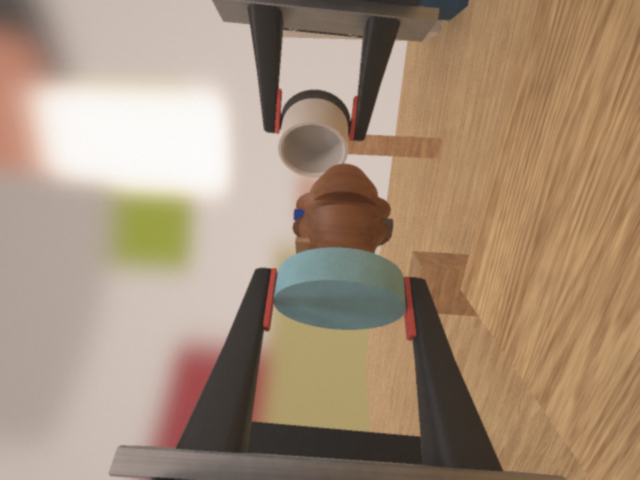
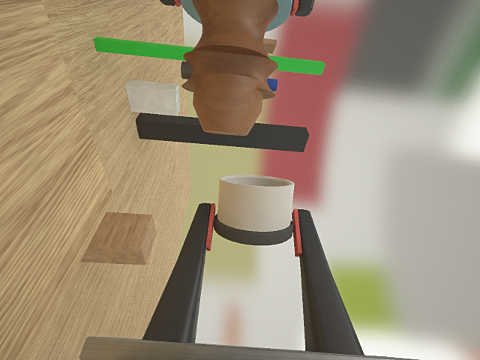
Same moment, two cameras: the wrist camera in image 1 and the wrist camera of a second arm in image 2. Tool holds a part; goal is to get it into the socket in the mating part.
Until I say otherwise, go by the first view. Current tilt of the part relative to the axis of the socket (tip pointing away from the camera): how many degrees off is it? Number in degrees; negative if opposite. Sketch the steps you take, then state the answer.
If it were straight, the part would be seen about 45° from end-on
It's seen about 46° from end-on
Its back end leans 46 - 45 = 1° farther from the camera, so its tip points closer to the camera
=> -1

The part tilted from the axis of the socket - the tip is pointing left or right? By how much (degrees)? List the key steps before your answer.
Tip at (344, 179)
50 mm back along its center line: (339, 279)
If it were straight, that would be at (343, 278)
The difference has a component of 3.6 px left
At about 2.76 px/mm, that's 3.6 / 2.76 = 1.3 mm
Its back end leans asin(1.3 / 50) = 1° that way, so its tip points right
=> right, 1°

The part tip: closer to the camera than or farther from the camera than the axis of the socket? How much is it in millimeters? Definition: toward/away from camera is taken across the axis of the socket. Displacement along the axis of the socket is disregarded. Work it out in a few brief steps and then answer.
The first view: tip at (344, 179), socket at (312, 152)
The second view: tip at (225, 133), socket at (256, 180)
Let g be the gap along the axis, d the offset away from the first view's camera, and s the offset to the right in the first view
s ≈ 15.5 mm
In the first view it looks 10.3 mm out along the axis: 0.65 g + 0.76 d - 0.06 s = 10.3
In the second view it looks 19.3 mm out along the axis: 0.99 g + 0.14 d - 0.02 s = 19.3
Solving: g = 20.2 mm, d = -2.5 mm
=> closer, 2.5 mm
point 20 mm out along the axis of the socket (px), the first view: (310, 181)
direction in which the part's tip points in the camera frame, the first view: [0.08, -0.84, 0.54]
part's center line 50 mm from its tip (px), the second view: (235, 9)
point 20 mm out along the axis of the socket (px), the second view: (259, 136)
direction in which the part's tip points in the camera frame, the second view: [-0.09, 0.99, 0.14]
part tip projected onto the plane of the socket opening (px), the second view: (222, 178)
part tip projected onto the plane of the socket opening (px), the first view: (344, 149)

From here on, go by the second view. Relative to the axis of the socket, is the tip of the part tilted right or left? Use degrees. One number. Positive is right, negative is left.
-1
